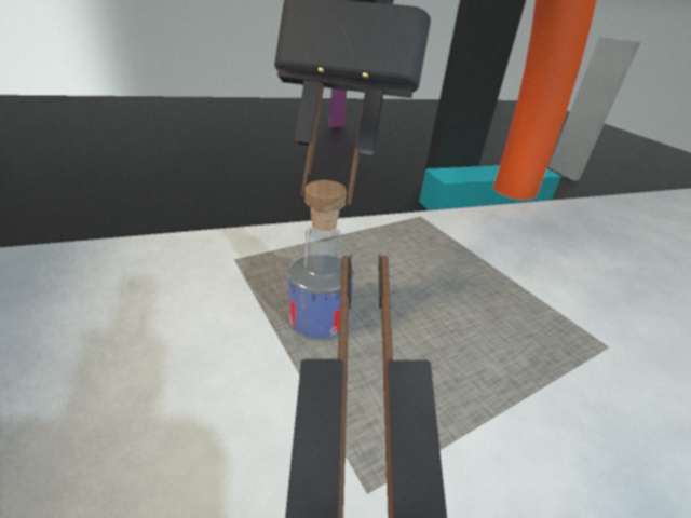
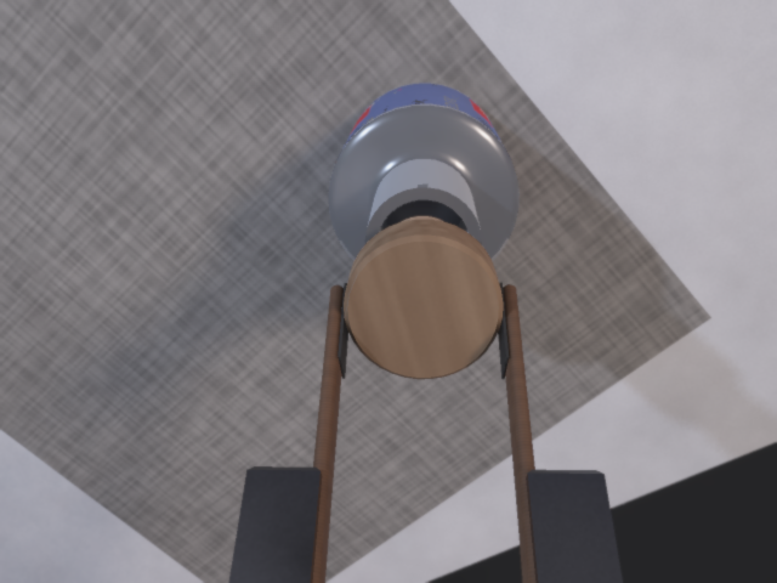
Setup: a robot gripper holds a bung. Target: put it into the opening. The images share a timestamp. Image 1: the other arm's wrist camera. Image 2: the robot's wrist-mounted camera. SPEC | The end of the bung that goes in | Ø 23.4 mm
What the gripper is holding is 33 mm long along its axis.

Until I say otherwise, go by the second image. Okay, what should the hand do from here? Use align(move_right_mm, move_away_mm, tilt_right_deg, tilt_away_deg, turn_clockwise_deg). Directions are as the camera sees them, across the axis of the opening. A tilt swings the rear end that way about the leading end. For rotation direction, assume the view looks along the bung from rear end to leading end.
align(0.3, 0.0, 0, 0, 0)
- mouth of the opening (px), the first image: (323, 233)
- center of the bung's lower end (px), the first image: (324, 224)
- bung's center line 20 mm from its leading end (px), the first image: (325, 203)
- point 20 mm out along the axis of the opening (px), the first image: (324, 212)
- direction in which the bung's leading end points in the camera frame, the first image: [-0.07, 0.82, 0.56]
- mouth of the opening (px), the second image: (423, 244)
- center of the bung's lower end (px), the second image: (422, 255)
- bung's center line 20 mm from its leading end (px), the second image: (422, 287)
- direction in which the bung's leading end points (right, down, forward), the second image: [0.04, -0.40, 0.92]
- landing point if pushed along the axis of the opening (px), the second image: (422, 244)
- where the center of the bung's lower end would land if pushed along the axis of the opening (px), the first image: (323, 233)
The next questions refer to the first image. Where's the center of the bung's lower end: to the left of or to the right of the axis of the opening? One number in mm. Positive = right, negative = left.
0.3
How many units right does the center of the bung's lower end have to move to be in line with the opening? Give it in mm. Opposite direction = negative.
-0.3
